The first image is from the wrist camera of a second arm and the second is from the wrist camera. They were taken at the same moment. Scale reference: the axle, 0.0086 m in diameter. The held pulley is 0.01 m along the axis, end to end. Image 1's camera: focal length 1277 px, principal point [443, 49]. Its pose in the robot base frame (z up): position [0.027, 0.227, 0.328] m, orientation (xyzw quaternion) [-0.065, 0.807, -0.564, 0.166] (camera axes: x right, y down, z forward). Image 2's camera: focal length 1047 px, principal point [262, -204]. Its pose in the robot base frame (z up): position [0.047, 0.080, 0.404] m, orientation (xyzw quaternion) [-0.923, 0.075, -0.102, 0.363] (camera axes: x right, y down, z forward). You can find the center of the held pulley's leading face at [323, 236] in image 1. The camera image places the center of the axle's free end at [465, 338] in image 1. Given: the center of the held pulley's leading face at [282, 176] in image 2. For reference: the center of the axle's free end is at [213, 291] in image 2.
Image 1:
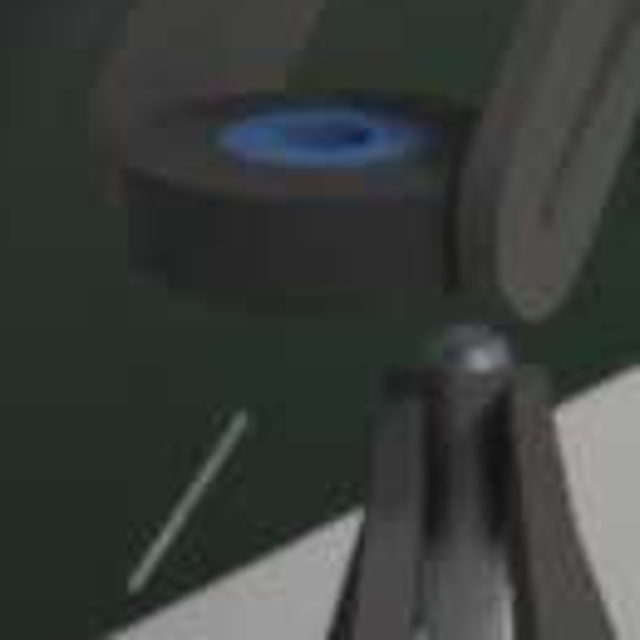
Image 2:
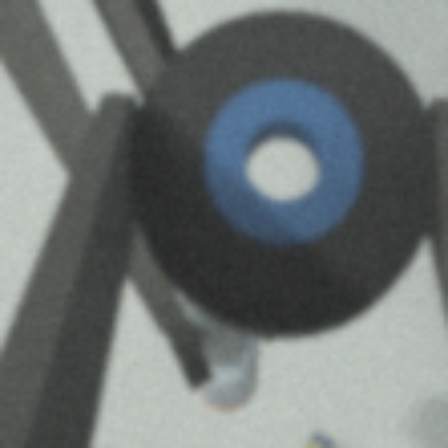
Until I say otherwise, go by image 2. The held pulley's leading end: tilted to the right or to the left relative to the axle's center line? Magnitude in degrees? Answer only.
Right, 1 deg
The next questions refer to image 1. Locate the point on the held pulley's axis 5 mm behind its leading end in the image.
[324, 184]
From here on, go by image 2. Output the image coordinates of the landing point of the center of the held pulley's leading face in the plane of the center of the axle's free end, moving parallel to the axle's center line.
[279, 199]
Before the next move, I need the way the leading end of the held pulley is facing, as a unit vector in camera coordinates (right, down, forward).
[0.00, 0.53, 0.85]
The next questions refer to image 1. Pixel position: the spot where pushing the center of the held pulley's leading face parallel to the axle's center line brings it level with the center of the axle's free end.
[326, 364]
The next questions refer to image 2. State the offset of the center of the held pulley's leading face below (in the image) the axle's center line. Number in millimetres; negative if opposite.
-11.4
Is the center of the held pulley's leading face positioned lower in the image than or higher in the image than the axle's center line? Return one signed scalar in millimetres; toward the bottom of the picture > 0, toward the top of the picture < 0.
-11.4
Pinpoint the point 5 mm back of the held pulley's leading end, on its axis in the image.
[282, 167]
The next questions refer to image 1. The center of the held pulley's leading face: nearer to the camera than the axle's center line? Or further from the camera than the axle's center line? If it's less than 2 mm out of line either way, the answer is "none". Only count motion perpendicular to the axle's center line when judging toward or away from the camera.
Nearer
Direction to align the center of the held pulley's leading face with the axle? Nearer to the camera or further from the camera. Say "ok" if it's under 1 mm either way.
Further
